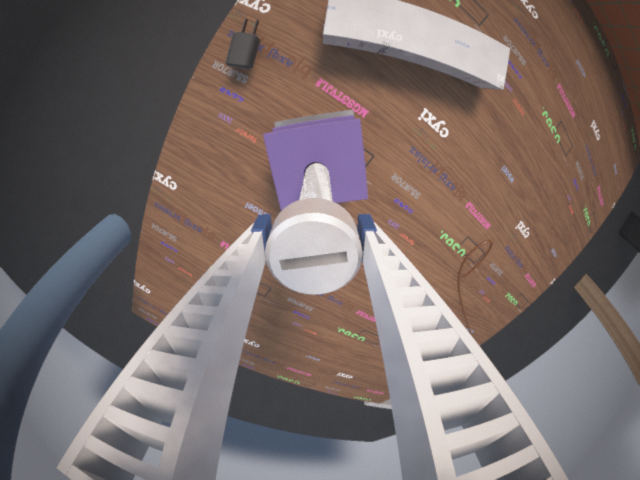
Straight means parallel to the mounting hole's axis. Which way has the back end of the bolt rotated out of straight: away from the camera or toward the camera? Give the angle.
Toward the camera, 2.6°
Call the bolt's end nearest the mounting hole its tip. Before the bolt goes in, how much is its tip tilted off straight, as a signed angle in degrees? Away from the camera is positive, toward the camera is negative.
+2.6°
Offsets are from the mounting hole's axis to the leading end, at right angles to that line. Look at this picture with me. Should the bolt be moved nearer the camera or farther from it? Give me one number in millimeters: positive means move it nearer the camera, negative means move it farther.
-1.8 mm
